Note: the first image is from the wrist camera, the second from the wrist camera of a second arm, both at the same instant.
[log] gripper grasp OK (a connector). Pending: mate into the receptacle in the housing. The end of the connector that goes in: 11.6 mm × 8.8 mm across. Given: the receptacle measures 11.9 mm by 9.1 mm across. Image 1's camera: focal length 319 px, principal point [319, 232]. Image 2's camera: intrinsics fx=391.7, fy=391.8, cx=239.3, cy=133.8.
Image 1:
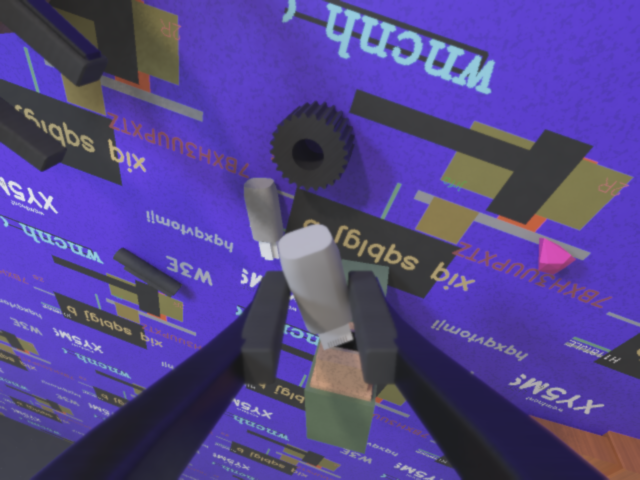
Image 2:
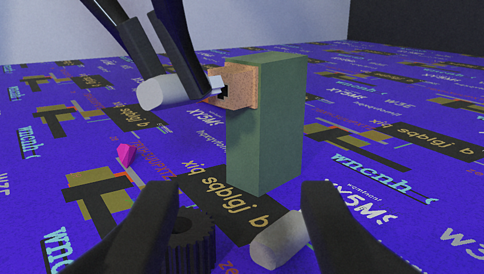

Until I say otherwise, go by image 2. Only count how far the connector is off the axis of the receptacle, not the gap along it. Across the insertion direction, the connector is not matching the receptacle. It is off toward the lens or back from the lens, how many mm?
Toward the lens, 5.2 mm.
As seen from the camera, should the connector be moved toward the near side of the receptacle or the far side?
far
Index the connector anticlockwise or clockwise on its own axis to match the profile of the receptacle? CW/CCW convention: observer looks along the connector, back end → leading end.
Clockwise
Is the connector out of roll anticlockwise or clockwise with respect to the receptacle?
Anticlockwise
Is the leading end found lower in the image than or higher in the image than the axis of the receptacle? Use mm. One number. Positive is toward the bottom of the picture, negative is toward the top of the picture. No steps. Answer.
-3.3
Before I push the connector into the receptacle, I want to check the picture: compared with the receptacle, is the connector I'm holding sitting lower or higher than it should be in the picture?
higher
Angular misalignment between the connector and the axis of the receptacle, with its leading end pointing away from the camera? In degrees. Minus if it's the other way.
+13
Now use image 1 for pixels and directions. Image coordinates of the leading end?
[335, 337]
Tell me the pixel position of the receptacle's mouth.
[347, 342]
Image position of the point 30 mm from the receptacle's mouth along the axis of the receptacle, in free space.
[351, 291]
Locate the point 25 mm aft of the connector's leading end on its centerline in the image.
[322, 296]
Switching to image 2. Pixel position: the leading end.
[215, 84]
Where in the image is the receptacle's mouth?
[220, 89]
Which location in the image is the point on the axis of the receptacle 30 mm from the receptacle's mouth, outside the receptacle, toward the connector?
[179, 98]
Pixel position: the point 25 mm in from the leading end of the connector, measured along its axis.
[186, 89]
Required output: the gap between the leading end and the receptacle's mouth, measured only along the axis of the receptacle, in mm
7.9
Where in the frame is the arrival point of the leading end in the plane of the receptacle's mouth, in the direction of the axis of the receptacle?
[225, 82]
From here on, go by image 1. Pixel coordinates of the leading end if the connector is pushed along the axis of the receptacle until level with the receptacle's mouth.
[335, 349]
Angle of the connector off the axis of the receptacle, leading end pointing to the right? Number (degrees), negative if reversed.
+12
